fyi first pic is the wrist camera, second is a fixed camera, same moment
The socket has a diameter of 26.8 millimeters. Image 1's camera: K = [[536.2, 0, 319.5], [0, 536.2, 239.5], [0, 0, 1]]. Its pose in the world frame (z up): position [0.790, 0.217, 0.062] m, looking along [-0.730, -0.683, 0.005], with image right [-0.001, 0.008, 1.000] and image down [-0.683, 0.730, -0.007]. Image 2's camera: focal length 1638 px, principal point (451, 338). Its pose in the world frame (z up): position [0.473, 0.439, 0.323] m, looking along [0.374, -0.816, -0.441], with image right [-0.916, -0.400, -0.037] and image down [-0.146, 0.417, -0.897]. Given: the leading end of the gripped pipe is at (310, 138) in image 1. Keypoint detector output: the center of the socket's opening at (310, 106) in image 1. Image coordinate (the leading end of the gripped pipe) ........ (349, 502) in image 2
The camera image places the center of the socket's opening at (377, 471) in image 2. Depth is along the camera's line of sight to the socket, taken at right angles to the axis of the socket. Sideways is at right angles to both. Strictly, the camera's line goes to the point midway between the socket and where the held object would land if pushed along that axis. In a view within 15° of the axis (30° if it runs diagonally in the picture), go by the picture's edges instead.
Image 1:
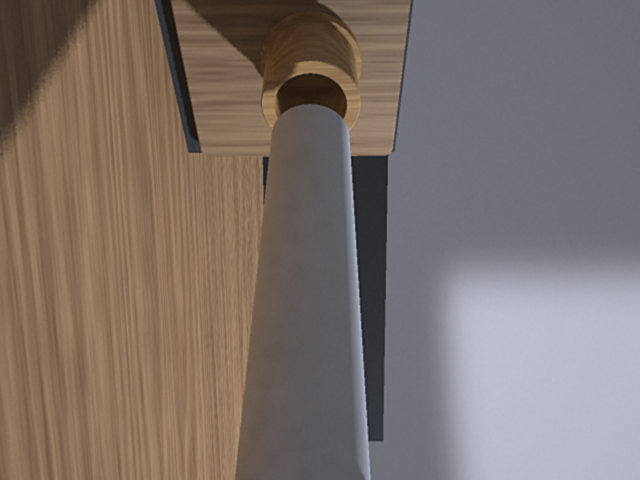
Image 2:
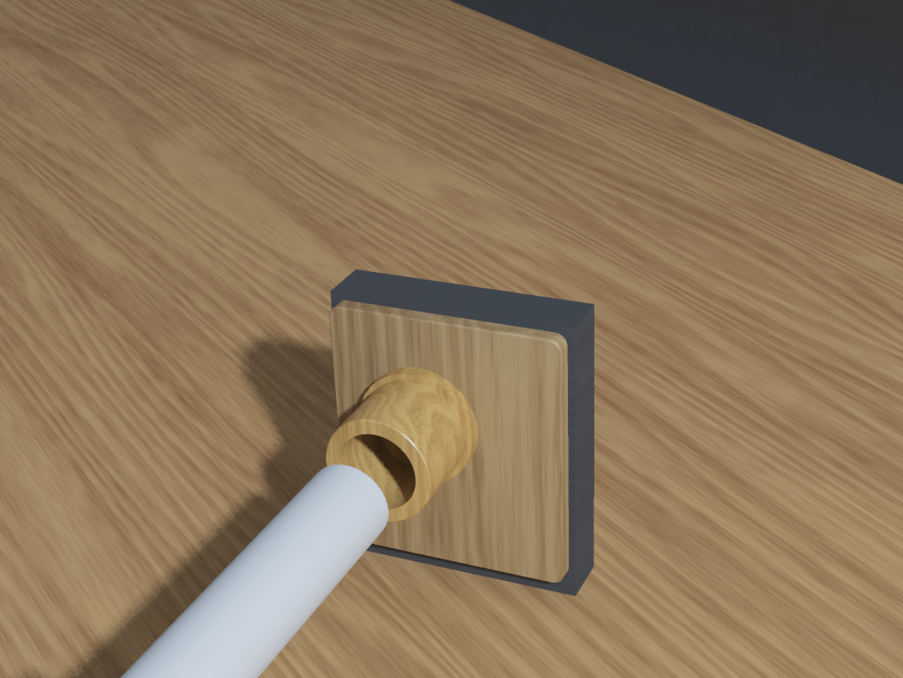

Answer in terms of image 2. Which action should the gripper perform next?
It's lined up and straight, so push it straight in.

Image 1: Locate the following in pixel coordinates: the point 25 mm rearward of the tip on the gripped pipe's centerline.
(309, 186)

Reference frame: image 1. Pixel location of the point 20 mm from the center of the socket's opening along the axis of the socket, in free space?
(310, 139)

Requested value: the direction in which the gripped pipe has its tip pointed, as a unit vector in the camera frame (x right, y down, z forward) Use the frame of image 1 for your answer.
[0.00, -0.72, 0.69]

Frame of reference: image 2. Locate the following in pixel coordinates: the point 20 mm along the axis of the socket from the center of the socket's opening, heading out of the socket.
(348, 503)

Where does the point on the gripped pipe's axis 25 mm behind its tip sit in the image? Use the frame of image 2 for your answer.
(309, 546)

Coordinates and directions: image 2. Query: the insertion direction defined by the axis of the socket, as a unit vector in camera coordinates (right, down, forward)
[0.40, -0.42, 0.82]

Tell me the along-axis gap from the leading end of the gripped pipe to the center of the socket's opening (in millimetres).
19

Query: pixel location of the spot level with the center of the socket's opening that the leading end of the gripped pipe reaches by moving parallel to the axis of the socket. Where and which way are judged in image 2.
(376, 472)

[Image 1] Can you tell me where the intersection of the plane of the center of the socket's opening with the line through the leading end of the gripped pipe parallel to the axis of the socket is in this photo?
(310, 106)
